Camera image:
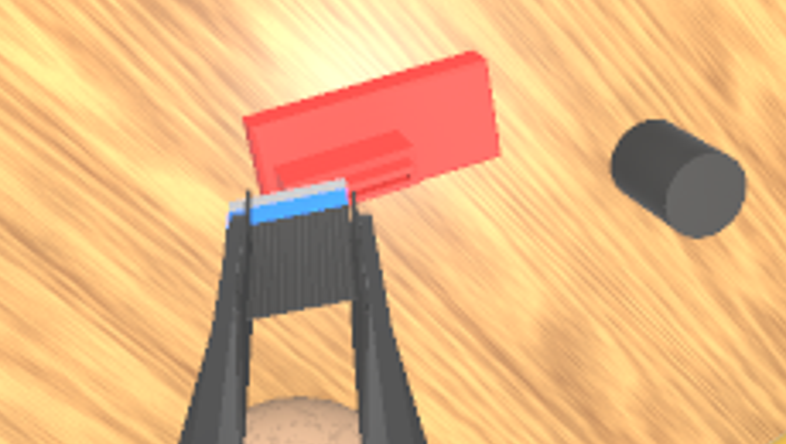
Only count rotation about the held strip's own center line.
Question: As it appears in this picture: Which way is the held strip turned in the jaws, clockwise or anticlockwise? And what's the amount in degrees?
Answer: anticlockwise, 13°
